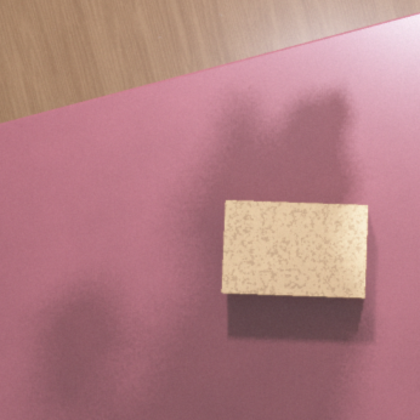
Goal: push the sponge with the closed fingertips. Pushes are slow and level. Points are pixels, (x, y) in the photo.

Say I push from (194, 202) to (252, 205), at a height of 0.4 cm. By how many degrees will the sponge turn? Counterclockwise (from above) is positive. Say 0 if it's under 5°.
-11
